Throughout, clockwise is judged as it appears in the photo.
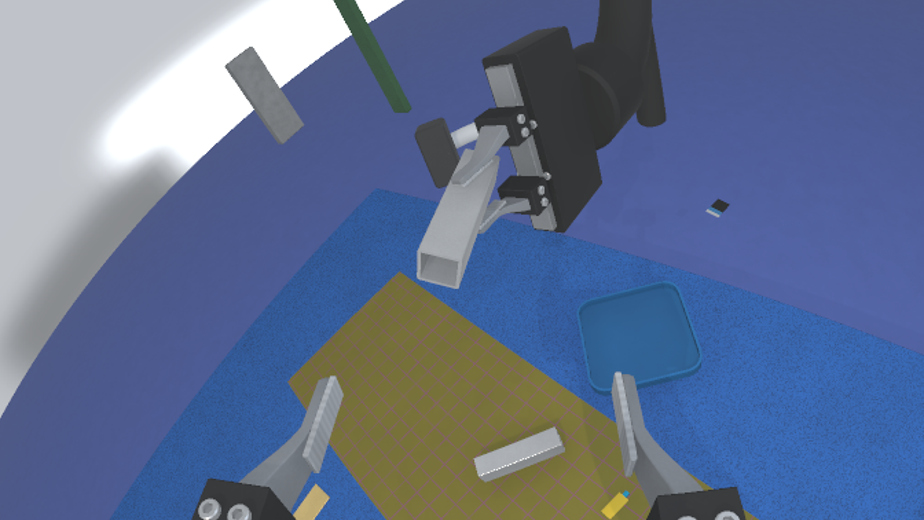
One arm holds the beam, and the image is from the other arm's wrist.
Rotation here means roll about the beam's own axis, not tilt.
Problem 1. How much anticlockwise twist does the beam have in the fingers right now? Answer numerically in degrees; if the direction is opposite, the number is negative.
-26
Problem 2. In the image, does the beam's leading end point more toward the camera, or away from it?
Toward
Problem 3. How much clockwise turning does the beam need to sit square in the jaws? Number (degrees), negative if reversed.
-26
